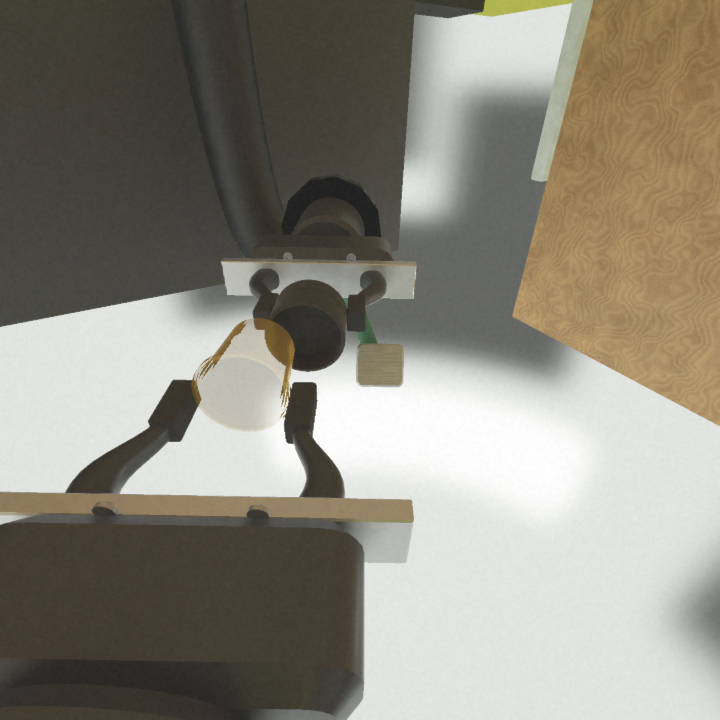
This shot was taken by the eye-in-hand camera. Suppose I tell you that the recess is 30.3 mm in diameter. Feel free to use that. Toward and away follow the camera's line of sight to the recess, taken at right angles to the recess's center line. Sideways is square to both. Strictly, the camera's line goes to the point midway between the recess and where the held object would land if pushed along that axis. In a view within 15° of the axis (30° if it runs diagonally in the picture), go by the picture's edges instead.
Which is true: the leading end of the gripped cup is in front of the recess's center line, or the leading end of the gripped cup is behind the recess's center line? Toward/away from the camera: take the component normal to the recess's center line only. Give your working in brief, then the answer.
Leading end at (261, 347), recess at (304, 339)
Gap along the axis ≈ 5.9 mm
Pushed straight in, it lands at (264, 339)
Its miss has a component of 12.8 px away from the viewer
Scale that way ≈ 2.07 px/mm
Offset = 12.8 / 2.07 = 6.2 mm
So: behind
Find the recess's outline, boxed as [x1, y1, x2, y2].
[267, 305, 341, 369]
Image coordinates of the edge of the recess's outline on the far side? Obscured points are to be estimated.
(294, 367)
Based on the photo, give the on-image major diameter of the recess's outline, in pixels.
75
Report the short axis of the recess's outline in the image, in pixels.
63
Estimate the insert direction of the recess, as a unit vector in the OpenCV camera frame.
[0.01, -0.55, 0.84]
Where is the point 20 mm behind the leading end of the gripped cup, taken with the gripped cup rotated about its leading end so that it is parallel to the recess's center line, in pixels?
(249, 376)
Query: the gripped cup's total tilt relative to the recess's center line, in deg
0
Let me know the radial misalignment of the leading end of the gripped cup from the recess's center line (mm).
16.4
